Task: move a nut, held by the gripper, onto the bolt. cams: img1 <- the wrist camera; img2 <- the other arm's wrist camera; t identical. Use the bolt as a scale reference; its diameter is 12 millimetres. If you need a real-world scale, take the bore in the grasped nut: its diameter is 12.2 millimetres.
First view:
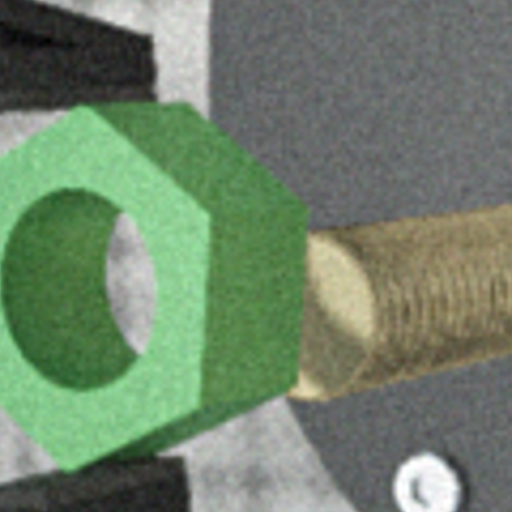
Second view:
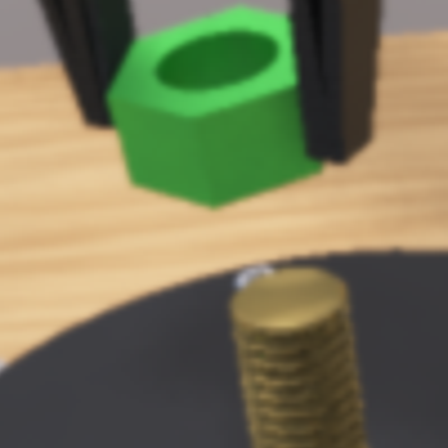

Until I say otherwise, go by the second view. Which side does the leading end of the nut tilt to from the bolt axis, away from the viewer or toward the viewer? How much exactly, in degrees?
Away, 3°
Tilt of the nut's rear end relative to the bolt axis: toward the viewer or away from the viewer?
Toward
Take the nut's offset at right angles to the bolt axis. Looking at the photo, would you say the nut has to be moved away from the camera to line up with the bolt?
No
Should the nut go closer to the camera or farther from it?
Closer
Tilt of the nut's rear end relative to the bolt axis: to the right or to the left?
Left
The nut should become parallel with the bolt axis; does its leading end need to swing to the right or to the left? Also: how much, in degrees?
Left, 3°
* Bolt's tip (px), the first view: (302, 317)
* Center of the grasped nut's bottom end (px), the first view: (181, 277)
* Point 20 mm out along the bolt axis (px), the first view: (136, 348)
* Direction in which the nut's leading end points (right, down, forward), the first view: [0.59, -0.08, 0.80]
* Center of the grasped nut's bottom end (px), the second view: (236, 151)
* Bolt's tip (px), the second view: (287, 295)
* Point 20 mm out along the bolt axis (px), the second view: (261, 114)
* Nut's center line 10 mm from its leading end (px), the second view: (217, 61)
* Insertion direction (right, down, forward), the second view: [0.07, 0.85, 0.53]
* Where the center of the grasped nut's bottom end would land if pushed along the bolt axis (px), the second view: (257, 286)
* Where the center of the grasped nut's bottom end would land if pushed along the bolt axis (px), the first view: (304, 259)
